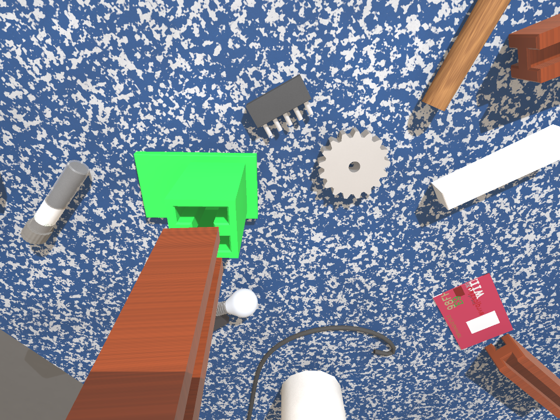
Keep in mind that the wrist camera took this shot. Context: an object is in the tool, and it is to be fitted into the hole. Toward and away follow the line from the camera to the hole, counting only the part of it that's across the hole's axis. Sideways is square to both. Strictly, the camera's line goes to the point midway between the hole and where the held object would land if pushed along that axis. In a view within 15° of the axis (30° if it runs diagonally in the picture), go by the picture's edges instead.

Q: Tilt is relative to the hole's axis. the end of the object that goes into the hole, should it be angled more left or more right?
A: right
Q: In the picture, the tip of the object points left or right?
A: left
